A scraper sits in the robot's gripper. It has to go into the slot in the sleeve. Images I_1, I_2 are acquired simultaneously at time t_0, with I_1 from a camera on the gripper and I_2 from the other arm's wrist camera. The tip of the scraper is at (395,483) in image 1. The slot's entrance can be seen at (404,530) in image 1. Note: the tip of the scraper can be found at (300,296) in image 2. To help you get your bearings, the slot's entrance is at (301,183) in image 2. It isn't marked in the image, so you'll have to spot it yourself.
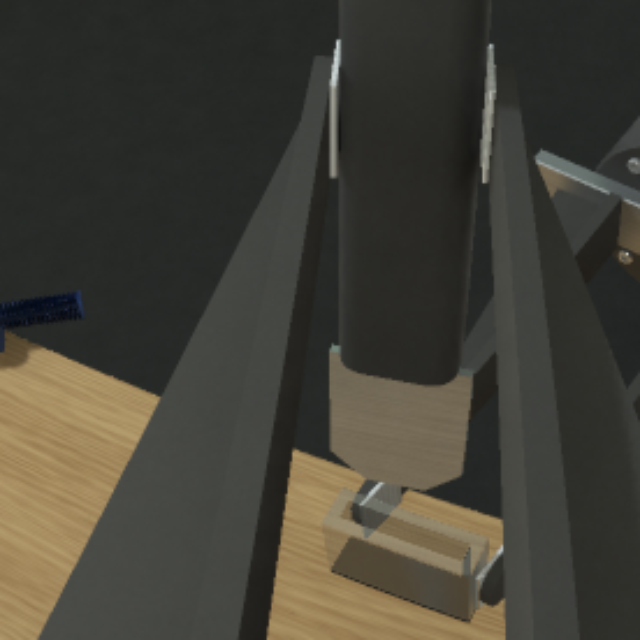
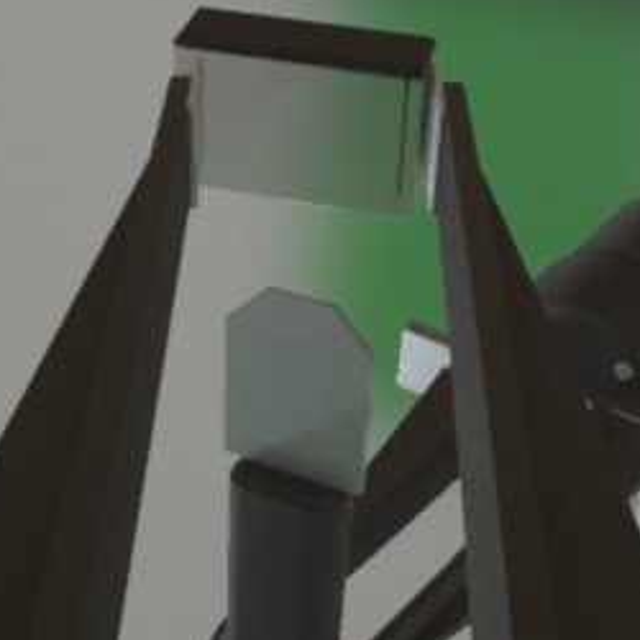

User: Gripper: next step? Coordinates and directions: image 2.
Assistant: Tilt the scraper's back end 7° away from the viewer, pivoting on its tip. Turn it 11° clockwise, as seen from its back end. Shift the scraper 2.3 mm toward the viewer. Then guide it straight in.

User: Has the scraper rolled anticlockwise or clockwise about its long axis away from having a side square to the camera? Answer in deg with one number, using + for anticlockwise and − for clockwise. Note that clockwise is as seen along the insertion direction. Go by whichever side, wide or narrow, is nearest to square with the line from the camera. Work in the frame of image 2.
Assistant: +25

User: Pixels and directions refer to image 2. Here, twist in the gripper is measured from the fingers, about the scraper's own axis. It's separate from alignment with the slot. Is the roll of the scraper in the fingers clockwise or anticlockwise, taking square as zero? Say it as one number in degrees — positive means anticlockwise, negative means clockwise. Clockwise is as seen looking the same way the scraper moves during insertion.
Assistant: -11
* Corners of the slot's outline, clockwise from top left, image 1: (348,500), (471,544), (462,561), (339,516)
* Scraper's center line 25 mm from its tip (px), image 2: (295,414)
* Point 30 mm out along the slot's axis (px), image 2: (296,329)
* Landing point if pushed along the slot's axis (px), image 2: (305,175)
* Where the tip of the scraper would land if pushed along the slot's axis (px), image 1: (399,538)
